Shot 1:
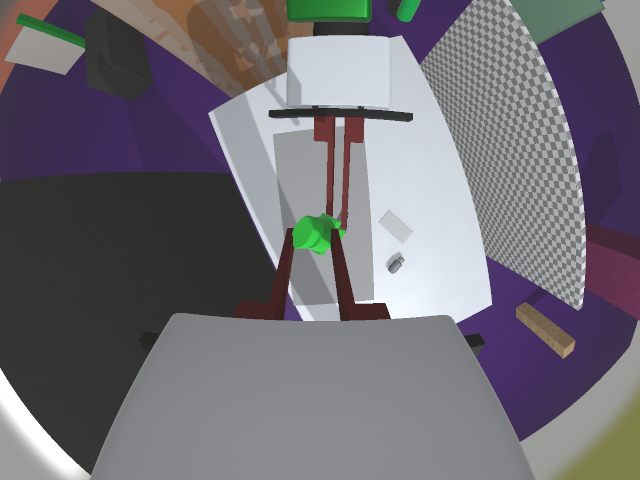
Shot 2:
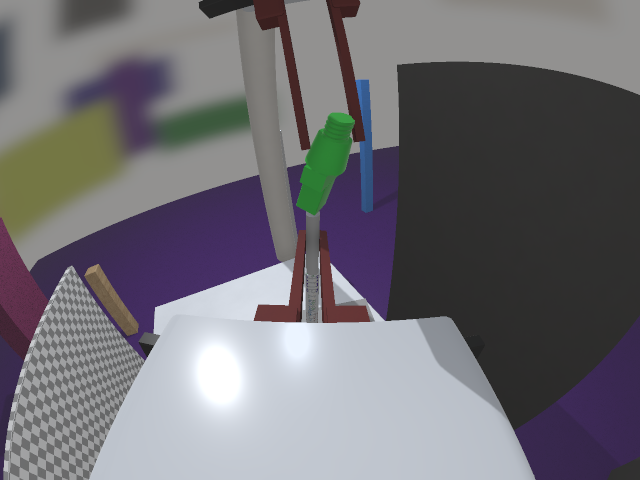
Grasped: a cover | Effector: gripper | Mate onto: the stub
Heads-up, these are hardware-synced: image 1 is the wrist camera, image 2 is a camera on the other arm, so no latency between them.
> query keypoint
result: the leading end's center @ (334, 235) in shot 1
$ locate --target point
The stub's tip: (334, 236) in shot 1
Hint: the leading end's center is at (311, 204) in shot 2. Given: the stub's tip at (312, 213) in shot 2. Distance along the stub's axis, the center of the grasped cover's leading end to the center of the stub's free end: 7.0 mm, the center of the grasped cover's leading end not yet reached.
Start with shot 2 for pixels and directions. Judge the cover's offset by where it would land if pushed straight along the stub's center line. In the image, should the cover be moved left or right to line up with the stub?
Right
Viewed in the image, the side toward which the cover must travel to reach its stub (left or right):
Right
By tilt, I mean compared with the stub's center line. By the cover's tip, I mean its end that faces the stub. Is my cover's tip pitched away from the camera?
Yes.
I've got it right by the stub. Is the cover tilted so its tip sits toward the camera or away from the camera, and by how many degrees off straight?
Tip away from the camera, 14°
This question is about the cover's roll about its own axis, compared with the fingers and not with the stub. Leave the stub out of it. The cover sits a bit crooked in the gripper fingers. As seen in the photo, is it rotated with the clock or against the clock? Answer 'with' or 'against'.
with
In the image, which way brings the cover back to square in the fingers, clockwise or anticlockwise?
anticlockwise
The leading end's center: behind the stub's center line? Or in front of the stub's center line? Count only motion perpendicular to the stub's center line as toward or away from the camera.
in front
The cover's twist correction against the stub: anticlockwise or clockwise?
The twist correction is anticlockwise.
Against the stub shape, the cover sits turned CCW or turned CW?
CW
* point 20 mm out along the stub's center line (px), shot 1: (331, 243)
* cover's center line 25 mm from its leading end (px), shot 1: (322, 234)
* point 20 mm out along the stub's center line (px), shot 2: (313, 182)
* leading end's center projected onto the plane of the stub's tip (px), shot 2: (310, 215)
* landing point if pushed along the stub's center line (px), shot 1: (335, 233)
